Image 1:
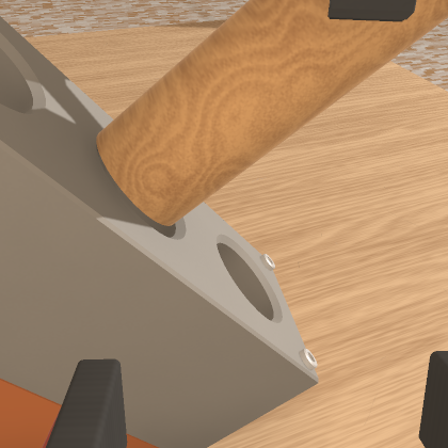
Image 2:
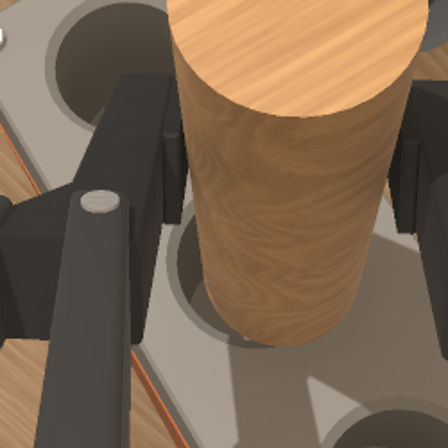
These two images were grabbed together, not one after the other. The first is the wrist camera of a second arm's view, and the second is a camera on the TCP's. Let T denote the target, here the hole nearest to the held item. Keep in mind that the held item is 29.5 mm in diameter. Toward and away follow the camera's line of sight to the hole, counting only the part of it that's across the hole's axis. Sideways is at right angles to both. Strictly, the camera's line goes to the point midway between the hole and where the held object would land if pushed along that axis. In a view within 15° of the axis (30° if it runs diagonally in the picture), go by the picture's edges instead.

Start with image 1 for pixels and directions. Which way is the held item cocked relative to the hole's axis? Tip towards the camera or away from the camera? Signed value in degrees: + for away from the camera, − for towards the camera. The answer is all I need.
0
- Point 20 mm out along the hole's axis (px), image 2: x=254, y=230

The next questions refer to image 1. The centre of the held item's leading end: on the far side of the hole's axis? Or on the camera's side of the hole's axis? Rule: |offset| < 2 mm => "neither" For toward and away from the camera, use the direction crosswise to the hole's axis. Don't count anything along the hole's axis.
Camera's side

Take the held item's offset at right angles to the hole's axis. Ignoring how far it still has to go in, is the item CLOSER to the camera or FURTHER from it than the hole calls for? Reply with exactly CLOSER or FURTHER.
CLOSER

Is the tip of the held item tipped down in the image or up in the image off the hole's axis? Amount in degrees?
1° up
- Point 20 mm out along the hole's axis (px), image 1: x=201, y=139
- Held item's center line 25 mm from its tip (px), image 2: x=282, y=228
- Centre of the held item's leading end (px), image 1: x=138, y=178
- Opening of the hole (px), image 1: x=143, y=187
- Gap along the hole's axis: 0.0020 m
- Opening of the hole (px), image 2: x=253, y=259
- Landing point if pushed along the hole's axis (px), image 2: x=280, y=271
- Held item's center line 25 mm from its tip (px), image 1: x=215, y=115
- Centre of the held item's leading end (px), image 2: x=280, y=269
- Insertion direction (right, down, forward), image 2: [0.11, 0.44, 0.89]
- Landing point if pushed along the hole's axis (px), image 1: x=132, y=183

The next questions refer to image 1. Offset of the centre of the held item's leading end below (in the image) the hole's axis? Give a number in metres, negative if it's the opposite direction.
-0.0027

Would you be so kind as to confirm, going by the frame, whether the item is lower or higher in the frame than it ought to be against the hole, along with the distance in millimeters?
Higher, 2.7 mm
